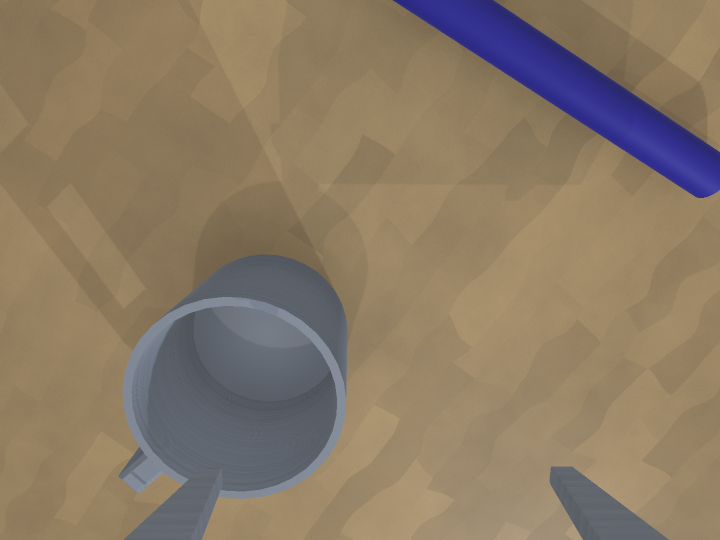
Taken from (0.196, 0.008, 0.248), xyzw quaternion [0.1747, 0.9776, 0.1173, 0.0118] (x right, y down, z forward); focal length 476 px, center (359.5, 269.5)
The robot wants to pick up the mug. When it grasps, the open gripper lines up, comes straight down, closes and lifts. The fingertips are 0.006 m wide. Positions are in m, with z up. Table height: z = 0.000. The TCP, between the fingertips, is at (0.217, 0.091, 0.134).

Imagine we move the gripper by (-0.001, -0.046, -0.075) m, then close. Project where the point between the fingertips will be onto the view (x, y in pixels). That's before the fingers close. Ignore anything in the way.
(339, 259)

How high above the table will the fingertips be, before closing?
0.059 m

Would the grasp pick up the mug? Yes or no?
No
